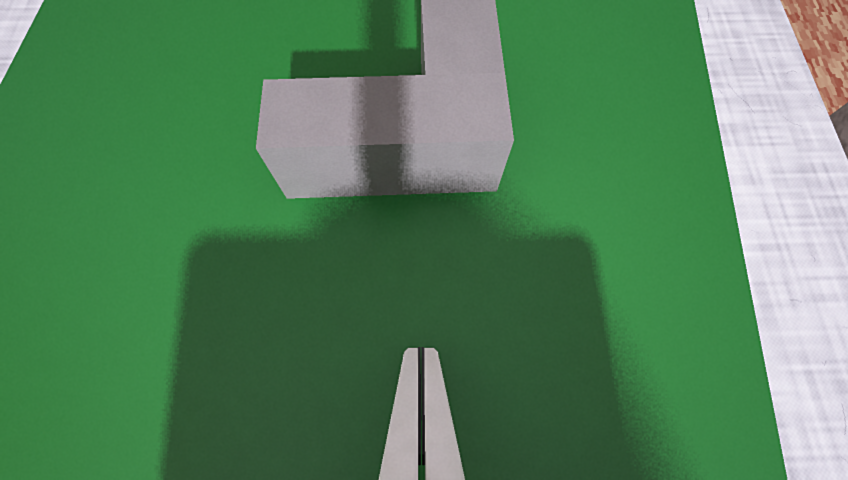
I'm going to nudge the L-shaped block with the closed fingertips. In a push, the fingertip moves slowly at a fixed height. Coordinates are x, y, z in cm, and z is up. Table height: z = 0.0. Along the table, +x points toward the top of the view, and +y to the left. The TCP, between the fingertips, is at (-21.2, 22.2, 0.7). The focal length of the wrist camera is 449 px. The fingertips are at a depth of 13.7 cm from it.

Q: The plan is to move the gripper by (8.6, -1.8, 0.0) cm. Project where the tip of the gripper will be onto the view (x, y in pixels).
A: (469, 117)

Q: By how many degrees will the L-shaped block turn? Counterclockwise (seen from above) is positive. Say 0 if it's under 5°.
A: 31
